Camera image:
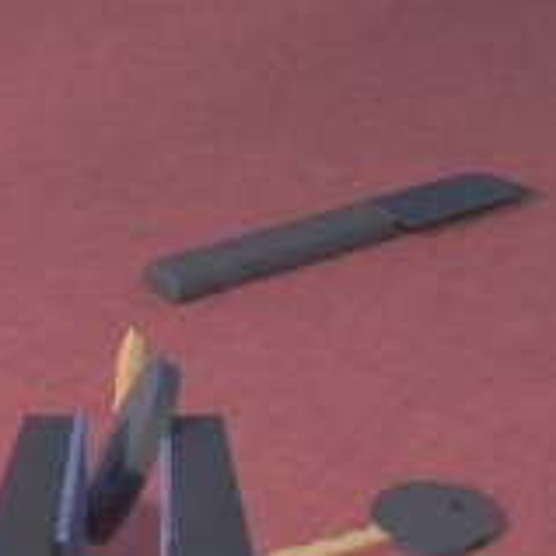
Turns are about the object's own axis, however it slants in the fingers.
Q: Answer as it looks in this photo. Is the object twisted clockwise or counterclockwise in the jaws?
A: Clockwise

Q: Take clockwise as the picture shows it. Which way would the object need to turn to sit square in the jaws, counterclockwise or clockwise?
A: Counterclockwise

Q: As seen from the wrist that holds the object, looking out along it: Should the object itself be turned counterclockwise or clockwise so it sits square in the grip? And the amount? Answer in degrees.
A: Counterclockwise, 27°
